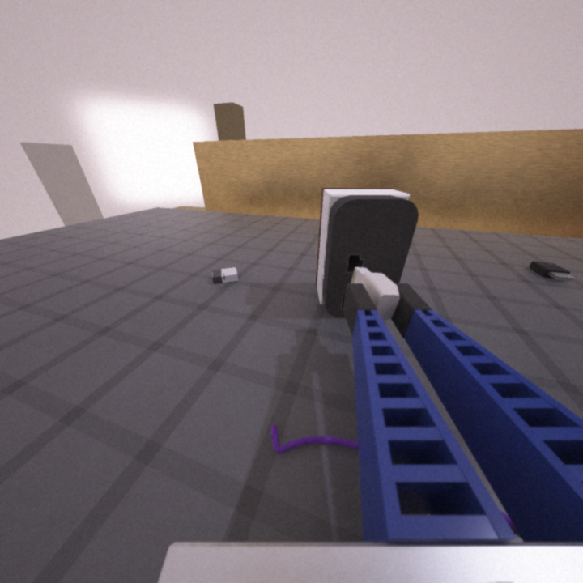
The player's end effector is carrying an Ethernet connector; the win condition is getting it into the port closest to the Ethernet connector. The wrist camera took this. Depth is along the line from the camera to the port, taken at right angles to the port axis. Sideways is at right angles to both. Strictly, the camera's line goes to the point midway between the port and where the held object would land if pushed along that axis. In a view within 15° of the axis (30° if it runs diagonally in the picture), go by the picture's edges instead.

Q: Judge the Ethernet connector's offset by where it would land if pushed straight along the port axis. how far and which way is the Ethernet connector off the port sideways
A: 1.7 mm left

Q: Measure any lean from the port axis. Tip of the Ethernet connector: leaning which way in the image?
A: Left

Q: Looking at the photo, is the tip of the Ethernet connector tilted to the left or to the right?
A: To the left.

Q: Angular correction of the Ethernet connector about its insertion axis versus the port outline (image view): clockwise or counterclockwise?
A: counterclockwise

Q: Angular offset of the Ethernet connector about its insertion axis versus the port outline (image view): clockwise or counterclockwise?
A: clockwise

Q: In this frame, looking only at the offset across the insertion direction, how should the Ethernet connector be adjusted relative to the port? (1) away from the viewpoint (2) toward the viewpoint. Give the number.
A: 2

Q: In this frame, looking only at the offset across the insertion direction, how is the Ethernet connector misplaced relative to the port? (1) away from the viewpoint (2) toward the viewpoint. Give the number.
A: 1
